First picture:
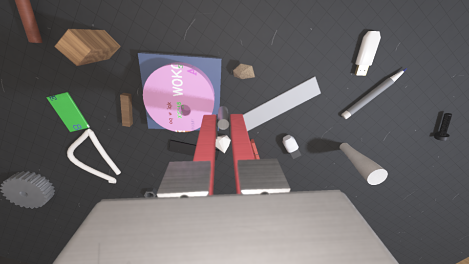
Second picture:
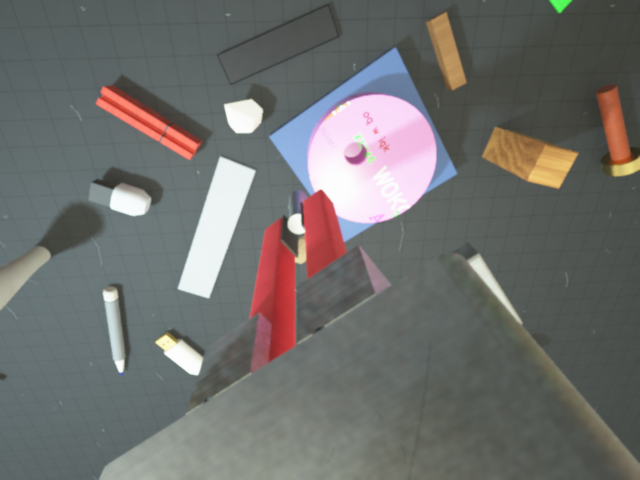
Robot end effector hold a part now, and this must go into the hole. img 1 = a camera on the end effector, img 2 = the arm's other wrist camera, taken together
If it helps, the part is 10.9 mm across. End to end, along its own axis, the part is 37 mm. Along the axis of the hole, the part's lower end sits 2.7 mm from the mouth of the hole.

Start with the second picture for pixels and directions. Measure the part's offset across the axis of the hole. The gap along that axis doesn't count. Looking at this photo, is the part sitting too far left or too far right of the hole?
It's sitting too far left.
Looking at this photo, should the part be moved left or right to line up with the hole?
It should be moved right.
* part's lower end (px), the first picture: [223, 110]
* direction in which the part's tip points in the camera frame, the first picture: [-0.06, -0.45, 0.89]
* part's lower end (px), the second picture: [298, 198]
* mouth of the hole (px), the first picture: [184, 110]
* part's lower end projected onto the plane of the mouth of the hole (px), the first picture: [223, 109]
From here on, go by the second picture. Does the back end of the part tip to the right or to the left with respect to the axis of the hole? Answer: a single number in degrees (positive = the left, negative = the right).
0.0
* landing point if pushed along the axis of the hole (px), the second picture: [298, 197]
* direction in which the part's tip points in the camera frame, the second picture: [-0.06, -0.45, 0.89]
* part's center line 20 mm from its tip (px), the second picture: [298, 211]
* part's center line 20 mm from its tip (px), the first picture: [223, 117]
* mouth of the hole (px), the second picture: [356, 153]
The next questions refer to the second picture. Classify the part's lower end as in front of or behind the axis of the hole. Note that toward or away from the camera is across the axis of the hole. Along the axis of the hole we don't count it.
behind
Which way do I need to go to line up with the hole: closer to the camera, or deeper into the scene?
Closer to the camera.
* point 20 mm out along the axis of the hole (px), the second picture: [361, 162]
